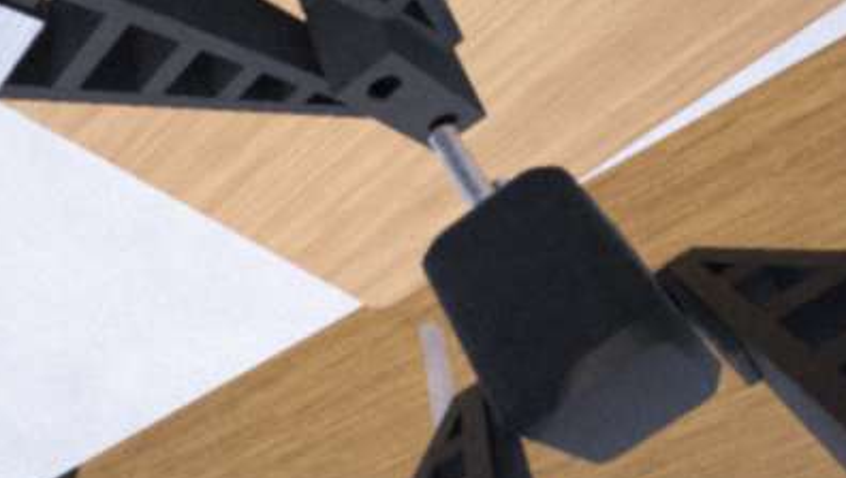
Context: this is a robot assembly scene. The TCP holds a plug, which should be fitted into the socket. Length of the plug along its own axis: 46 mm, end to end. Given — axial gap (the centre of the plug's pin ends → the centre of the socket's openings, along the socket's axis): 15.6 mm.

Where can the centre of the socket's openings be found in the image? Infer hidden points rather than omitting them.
(416,107)
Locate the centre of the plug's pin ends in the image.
(470,161)
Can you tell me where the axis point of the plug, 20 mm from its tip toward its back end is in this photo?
(529,253)
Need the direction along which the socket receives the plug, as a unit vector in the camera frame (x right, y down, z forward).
[-0.31, -0.80, 0.51]
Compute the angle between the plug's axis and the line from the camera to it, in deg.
51.9
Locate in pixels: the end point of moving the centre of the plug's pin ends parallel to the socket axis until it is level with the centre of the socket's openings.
(437,89)
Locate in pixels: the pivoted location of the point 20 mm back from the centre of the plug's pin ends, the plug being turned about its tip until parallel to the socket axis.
(520,269)
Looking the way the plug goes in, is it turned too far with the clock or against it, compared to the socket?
With it
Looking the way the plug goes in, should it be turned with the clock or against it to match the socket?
Against it
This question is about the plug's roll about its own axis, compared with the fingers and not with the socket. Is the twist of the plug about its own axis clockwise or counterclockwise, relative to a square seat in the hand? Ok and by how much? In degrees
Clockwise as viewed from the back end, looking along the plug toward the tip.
6.1 degrees counterclockwise
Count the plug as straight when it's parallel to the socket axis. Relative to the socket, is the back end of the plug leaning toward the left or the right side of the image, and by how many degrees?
Toward the right side, 5.9 degrees
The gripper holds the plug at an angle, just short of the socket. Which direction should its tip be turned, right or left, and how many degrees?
Right, 5.9 degrees
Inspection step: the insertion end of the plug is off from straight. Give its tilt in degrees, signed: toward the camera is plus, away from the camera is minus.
-10.1°
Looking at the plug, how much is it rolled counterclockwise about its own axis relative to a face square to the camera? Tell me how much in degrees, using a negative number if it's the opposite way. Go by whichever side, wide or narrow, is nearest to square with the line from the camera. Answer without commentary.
9.0
